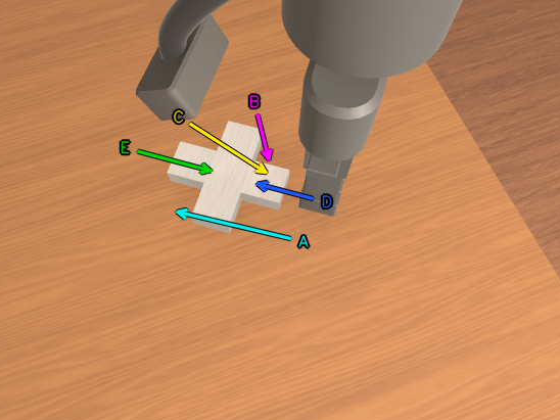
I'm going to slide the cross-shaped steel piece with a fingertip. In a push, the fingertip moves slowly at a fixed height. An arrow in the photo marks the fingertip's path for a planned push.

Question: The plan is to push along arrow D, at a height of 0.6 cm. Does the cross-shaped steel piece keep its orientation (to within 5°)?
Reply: Yes.
